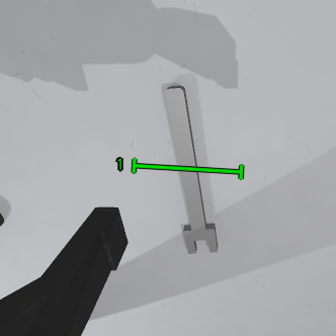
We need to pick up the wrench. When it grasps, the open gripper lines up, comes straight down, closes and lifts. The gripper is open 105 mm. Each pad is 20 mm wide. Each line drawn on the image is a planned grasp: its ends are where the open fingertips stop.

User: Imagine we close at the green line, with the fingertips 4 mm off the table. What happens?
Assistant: It's held firmly, and lifts cleanly.
